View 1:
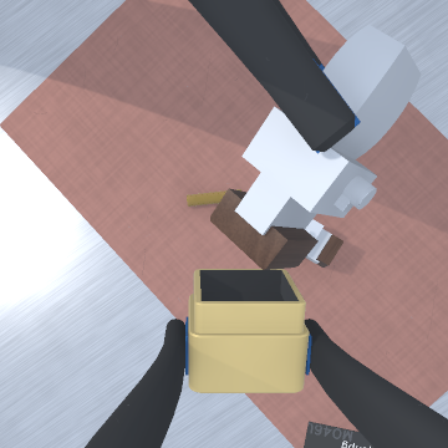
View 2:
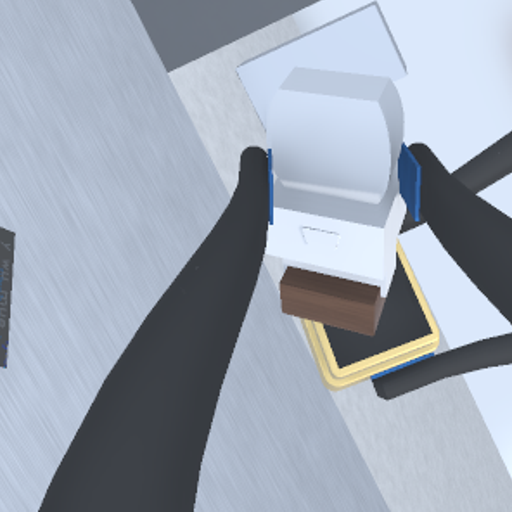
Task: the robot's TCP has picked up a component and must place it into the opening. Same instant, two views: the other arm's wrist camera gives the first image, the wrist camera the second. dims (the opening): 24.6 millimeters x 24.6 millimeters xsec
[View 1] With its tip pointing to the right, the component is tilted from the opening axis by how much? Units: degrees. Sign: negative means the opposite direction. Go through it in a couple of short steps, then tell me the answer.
Tip at (253, 245)
50 mm back along its center line: (376, 78)
If it were straight, that would be at (263, 44)
The difference has a component of 113.9 px to the right
At about 4.29 px/mm, that's 113.9 / 4.29 = 26.6 mm
Its rear end leans asin(26.6 / 50) = 32° that way, so its tip points to the left
Final answer: -32

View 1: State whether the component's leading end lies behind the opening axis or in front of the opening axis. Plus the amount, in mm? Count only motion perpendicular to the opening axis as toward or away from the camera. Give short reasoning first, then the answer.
View 1: tip at (253, 245), opening at (245, 284)
View 2: tip at (340, 292), opening at (366, 301)
Let g be the gap along the axis, d the offset away from view 1's camera, and s the offset to the right in view 1
s ≈ 1.9 mm
In view 1 it looks 11.1 mm out along the axis: 0.94 g + 0.34 d = 11.1
In view 2 it looks -6.3 mm across the axis (right is positive): -0.76 d - 0.65 s = -6.3
Solving: g = 9.4 mm, d = 6.7 mm
Final answer: behind, 6.7 mm

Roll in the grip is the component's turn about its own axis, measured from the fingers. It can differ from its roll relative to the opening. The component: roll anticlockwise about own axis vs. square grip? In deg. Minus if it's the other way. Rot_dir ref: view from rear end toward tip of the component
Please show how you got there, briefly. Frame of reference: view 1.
Across its tip, its midline runs from (229, 222) to (279, 268)
Square in the fingers, that would run from (224, 223) to (283, 266)
So it's rolled about 23° clockwise
Final answer: -23

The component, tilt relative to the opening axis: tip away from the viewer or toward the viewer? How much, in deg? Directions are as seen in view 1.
away, 4°
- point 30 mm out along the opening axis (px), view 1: (250, 172)
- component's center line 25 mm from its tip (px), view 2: (337, 210)
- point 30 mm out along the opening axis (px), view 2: (379, 273)
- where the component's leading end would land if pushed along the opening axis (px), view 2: (338, 299)
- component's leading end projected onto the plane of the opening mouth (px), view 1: (252, 276)
